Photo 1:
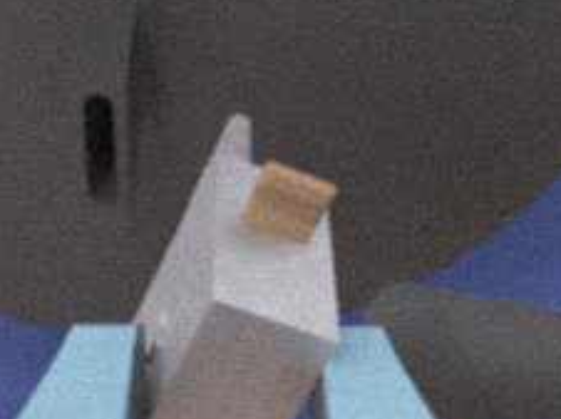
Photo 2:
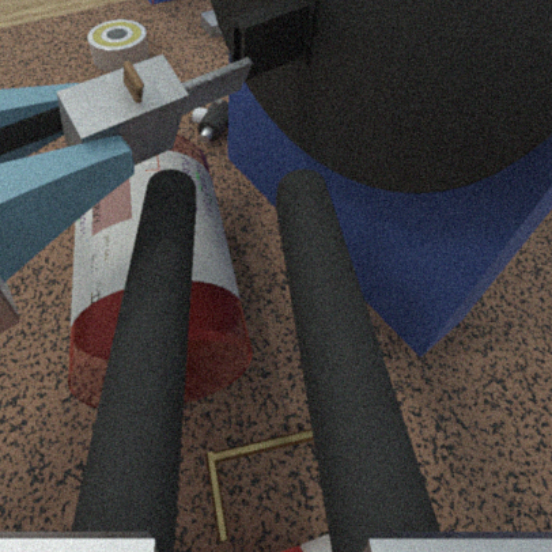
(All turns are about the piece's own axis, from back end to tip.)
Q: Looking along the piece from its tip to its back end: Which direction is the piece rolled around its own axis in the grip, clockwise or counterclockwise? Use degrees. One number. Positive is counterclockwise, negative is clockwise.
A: 23
